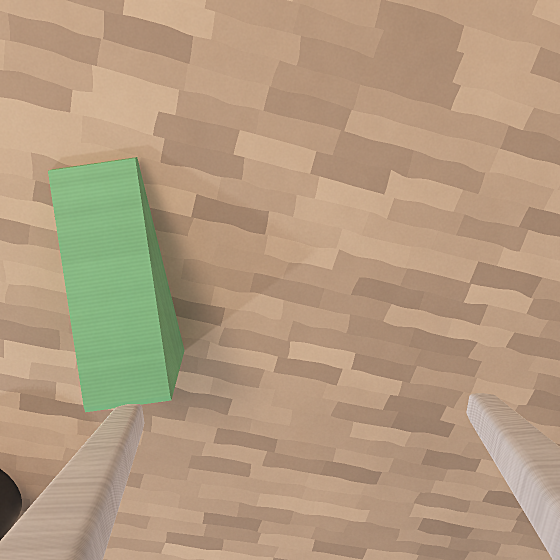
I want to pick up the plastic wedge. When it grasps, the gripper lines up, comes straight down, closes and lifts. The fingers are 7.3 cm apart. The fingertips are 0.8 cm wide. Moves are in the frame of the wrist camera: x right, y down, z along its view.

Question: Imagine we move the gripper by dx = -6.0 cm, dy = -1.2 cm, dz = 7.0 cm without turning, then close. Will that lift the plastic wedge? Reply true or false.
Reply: true

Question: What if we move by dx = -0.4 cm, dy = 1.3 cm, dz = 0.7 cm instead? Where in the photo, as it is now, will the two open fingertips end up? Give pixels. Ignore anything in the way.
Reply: [136, 460] and [441, 449]
